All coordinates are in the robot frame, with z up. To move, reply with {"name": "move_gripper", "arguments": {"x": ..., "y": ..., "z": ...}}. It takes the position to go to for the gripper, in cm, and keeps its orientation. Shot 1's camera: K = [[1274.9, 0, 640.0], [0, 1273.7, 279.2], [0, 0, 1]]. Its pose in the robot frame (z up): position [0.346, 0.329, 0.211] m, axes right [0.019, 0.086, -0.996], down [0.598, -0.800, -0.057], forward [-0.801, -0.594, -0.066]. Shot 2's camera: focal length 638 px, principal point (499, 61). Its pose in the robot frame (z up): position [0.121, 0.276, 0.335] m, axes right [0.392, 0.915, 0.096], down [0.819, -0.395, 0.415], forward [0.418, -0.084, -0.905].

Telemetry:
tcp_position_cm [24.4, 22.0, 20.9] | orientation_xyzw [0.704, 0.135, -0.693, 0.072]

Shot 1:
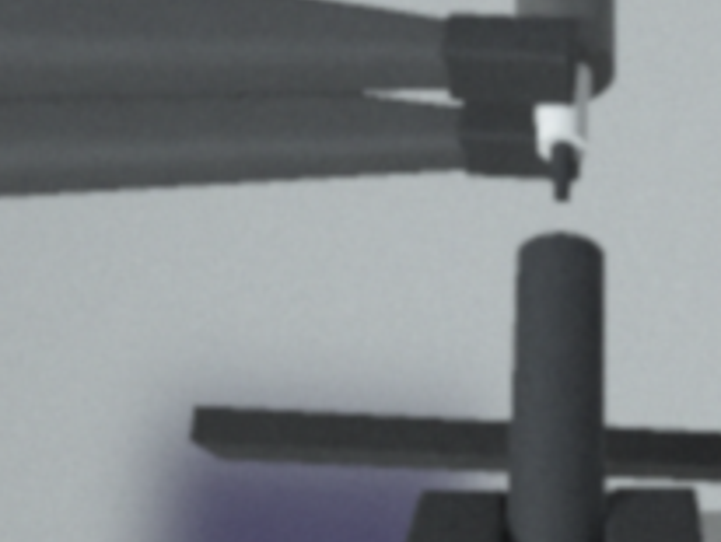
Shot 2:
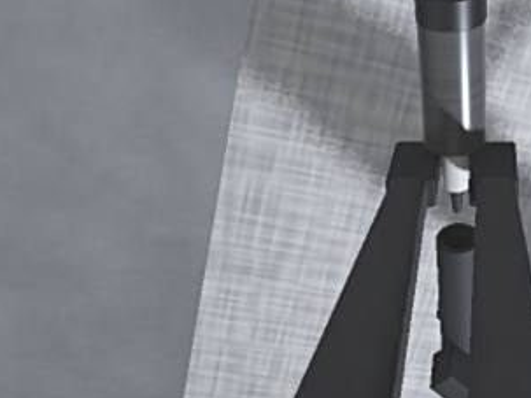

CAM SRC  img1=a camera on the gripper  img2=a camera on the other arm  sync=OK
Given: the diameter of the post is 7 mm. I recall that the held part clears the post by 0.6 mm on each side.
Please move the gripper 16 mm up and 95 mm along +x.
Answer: {"name": "move_gripper", "arguments": {"x": 33.9, "y": 22.0, "z": 22.5}}
